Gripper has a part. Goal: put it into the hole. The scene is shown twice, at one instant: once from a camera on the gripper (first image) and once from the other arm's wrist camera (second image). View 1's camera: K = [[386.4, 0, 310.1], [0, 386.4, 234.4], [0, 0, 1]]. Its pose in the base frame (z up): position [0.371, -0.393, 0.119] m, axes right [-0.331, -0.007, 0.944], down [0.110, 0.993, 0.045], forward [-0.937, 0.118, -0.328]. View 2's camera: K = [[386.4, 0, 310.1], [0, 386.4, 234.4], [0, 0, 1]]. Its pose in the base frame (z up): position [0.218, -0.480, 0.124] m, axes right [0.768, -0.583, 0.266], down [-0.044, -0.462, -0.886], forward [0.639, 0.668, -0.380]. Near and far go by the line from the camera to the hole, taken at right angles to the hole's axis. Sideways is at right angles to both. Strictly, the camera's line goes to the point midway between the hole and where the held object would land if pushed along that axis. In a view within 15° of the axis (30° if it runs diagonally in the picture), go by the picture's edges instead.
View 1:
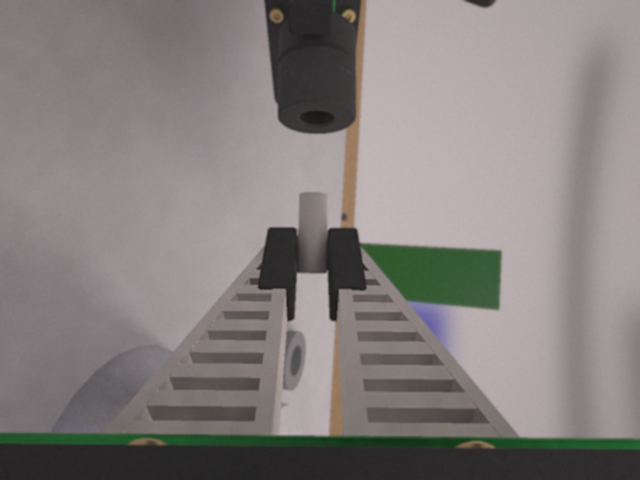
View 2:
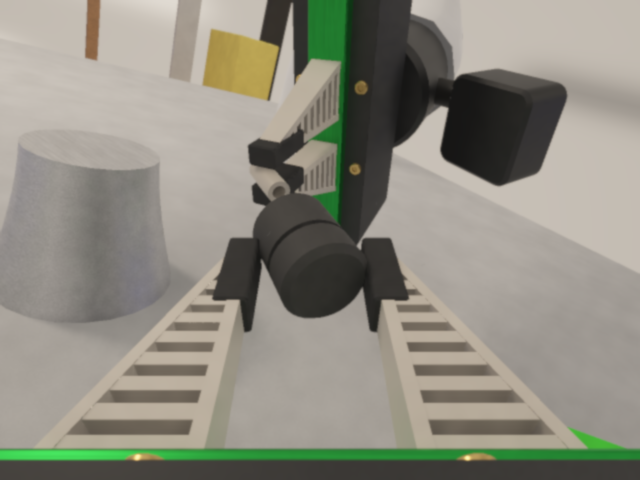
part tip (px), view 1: [313, 194]
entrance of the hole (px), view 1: [316, 119]
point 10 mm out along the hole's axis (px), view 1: [316, 158]
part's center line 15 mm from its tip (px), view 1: [312, 258]
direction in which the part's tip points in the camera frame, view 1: [0.02, -1.00, 0.07]
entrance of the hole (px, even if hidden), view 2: [290, 227]
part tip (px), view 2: [279, 192]
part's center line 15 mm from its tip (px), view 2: [262, 173]
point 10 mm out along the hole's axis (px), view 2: [278, 209]
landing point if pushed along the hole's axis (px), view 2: [302, 226]
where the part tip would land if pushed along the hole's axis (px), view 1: [314, 113]

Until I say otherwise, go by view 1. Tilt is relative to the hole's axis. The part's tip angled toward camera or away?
toward

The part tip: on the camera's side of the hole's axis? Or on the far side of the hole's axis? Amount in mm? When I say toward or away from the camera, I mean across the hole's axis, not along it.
camera's side, 3 mm

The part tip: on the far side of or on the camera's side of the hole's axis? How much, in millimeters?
camera's side, 3 mm

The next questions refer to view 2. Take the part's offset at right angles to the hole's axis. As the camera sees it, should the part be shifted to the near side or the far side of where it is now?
the near side
